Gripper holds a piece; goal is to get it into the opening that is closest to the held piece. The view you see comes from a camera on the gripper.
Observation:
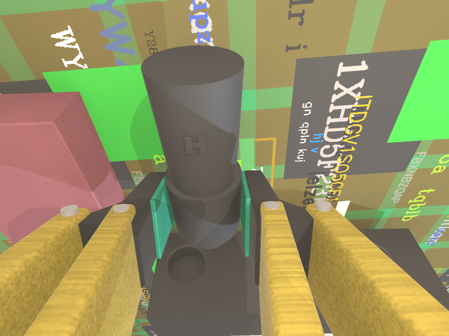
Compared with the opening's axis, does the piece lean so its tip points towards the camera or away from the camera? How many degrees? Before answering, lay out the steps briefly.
If it were straight, the piece would be seen about 34° from end-on
It's seen about 34° from end-on
Its tail end leans 34 - 34 = 0°
Answer: 0 degrees

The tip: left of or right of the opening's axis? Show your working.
Tip at [209, 232], opening at [186, 262]
Gap along the axis ≈ 24.3 mm
Pushed straight in, it lands at [211, 256]
Its miss has a component of 25.8 px right
Scale that way ≈ 1.77 px/mm
Offset = 25.8 / 1.77 = 14.6 mm
Answer: right

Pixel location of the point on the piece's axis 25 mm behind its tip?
[206, 201]

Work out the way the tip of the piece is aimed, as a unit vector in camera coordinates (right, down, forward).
[0.01, 0.73, 0.68]

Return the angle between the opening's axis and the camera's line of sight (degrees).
29

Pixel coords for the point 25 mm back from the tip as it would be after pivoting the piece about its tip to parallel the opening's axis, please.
[206, 201]

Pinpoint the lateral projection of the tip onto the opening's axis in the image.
[180, 239]

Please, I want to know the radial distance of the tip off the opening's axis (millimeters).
14.6
